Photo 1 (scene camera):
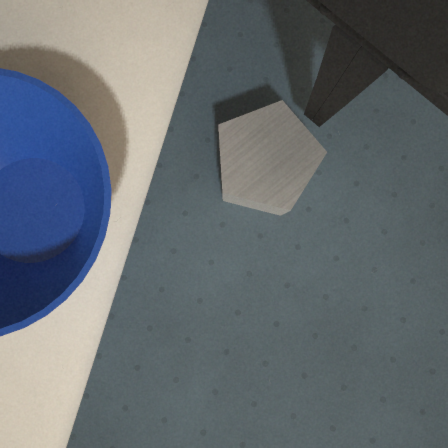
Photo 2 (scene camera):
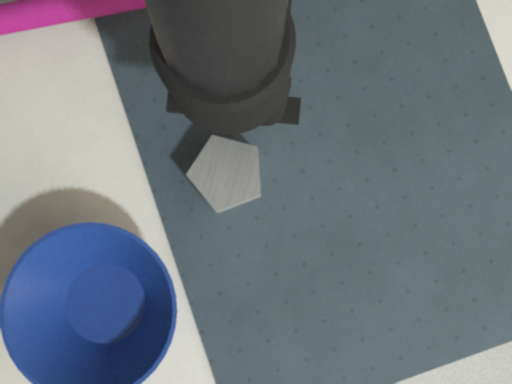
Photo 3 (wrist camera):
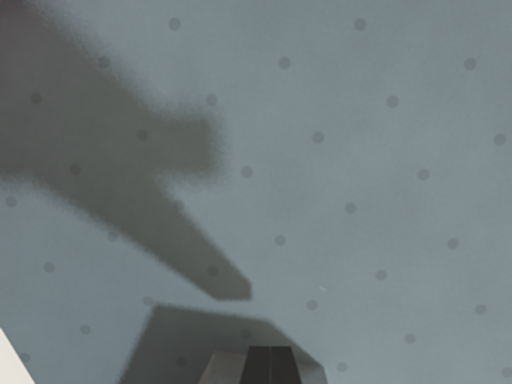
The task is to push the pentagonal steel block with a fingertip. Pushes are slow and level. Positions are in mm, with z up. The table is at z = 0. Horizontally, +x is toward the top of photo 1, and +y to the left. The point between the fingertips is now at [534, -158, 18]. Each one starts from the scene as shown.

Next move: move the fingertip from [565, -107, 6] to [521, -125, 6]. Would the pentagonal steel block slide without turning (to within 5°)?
Yes.

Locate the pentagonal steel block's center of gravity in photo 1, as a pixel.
[264, 162]

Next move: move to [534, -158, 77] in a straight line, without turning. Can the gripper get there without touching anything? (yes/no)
yes

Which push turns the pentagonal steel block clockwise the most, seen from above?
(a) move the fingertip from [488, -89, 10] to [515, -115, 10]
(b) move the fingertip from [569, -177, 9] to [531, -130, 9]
(a)
